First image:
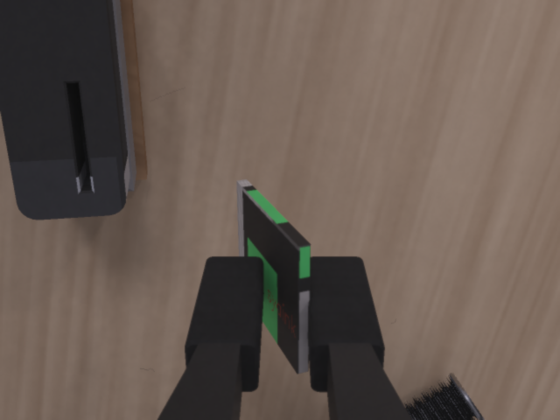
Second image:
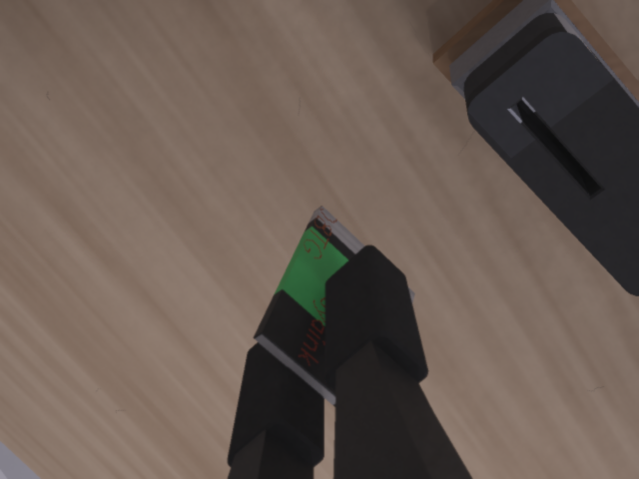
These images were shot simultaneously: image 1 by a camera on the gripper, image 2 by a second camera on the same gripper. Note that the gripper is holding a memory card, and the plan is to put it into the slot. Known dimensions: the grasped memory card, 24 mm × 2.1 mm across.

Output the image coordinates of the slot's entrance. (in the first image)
(79, 139)

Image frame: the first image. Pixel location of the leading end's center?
(242, 234)

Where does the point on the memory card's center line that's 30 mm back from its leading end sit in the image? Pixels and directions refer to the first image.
(299, 306)

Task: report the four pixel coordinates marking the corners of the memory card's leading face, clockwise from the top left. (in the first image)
(236, 180), (246, 179), (248, 284), (239, 286)

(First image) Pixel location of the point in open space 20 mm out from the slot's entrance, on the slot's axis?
(65, 168)

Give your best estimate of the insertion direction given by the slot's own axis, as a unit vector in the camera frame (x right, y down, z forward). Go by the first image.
[-0.16, -0.38, 0.91]

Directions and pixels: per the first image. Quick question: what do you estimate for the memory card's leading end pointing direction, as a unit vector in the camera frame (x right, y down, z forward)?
[-0.36, -0.36, 0.86]

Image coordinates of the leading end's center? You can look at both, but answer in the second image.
(365, 252)

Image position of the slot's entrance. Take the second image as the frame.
(557, 149)

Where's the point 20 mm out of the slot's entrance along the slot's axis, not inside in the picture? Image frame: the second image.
(576, 195)

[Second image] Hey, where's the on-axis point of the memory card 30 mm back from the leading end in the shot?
(321, 377)

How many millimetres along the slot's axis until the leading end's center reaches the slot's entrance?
21.5 mm

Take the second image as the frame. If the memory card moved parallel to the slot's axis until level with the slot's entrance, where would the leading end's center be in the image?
(373, 199)

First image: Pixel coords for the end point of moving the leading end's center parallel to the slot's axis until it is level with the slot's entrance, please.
(232, 196)

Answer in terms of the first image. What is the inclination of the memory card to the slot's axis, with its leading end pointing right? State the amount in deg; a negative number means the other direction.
-11.7

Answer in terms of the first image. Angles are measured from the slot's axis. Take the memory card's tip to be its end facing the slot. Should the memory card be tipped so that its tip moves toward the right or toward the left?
Its tip should move toward the right.

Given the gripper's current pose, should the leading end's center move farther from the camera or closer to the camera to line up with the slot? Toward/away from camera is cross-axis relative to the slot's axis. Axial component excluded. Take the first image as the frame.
Closer

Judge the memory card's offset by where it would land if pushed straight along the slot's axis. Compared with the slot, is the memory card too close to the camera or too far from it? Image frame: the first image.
Too far
